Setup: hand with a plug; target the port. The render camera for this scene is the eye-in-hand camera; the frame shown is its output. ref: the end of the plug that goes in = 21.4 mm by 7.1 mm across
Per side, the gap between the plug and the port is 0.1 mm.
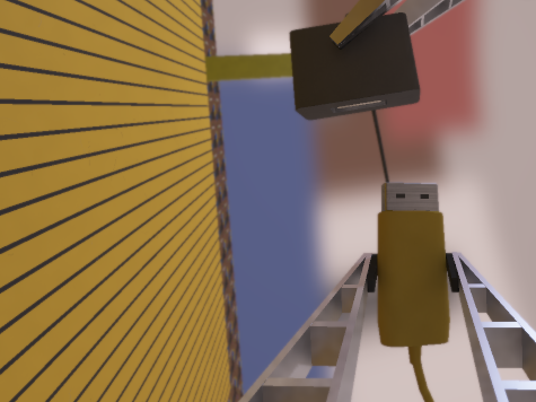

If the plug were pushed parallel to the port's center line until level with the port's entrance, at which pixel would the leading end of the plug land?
[396, 107]
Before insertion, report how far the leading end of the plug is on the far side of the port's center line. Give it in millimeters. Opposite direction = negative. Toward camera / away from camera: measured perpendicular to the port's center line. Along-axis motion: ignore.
10
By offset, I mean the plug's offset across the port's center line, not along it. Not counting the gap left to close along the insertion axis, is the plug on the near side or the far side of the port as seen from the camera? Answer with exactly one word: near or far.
far
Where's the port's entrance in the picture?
[359, 106]
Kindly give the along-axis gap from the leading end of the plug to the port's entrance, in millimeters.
32 mm
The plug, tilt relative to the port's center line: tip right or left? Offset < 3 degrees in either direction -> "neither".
Right
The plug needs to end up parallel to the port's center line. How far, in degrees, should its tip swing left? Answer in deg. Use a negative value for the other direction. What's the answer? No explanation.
8
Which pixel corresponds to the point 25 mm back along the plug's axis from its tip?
[411, 253]
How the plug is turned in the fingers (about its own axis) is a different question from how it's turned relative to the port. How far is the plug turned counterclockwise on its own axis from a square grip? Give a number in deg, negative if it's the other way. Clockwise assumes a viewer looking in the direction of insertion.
-17
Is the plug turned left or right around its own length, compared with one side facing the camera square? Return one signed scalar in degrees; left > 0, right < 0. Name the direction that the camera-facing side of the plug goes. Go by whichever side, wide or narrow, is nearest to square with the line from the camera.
-17
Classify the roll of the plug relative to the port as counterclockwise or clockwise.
Clockwise
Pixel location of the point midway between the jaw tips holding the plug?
[411, 258]
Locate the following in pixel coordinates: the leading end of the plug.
[409, 184]
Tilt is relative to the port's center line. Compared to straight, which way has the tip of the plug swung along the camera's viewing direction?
Away from the camera
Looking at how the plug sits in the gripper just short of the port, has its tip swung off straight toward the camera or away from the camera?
Its tip has swung 6° away from the camera.
